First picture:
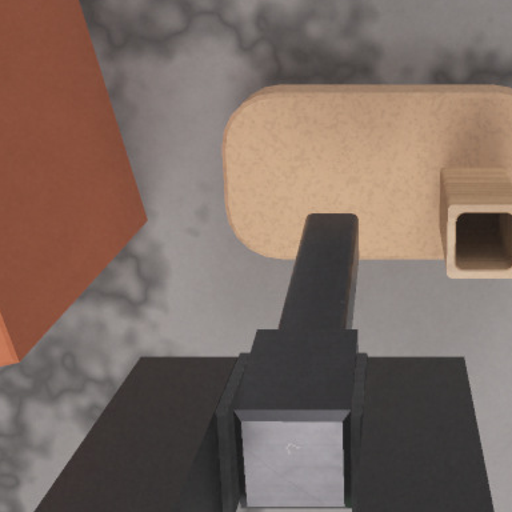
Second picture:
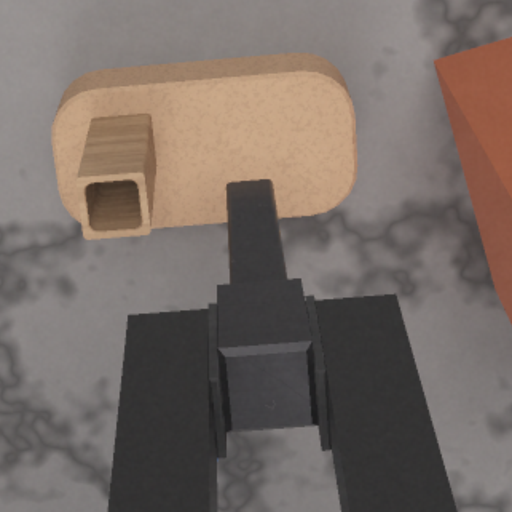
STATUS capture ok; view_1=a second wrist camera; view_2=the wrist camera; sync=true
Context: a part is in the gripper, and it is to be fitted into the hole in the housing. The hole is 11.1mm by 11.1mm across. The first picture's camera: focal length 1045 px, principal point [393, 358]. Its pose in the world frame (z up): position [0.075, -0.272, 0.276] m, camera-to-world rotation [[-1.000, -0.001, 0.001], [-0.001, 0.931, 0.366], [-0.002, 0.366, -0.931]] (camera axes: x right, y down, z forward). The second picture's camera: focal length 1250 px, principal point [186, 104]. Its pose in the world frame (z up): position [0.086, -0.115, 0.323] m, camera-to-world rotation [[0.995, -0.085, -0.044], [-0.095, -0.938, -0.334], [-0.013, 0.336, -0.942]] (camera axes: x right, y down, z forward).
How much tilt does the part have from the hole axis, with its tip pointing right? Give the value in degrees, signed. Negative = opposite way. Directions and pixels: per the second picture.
0
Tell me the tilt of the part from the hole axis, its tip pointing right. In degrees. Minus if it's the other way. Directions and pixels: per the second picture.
0
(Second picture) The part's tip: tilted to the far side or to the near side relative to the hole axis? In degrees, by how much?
Far side, 4 deg
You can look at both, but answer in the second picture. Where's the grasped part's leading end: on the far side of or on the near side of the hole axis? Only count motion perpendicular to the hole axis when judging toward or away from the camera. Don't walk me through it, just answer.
Near side
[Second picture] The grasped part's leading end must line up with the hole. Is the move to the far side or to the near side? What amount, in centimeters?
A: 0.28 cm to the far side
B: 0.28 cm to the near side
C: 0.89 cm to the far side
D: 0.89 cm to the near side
A
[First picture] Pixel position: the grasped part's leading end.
[332, 238]
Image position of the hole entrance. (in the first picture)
[485, 242]
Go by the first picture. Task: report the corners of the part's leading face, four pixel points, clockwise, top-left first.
[305, 213], [358, 213], [359, 263], [307, 263]
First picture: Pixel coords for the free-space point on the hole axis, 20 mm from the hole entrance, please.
[494, 272]
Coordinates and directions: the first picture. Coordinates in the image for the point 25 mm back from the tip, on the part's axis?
[324, 288]
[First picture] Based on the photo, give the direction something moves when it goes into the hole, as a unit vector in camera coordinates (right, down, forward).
[0.00, -0.37, 0.93]
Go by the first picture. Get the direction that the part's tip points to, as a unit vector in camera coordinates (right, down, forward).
[0.00, -0.44, 0.90]
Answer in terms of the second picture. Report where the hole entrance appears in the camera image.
[113, 206]
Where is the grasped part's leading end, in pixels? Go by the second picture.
[251, 202]
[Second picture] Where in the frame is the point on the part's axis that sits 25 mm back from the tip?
[255, 248]
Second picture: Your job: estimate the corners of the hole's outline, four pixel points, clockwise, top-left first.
[83, 184], [137, 179], [142, 228], [90, 232]
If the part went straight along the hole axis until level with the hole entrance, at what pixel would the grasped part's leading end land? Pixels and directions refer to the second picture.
[250, 199]
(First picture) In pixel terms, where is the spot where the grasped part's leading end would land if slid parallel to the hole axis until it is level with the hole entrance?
[333, 236]
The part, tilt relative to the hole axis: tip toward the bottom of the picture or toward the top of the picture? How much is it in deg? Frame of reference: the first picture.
Up, 4 deg
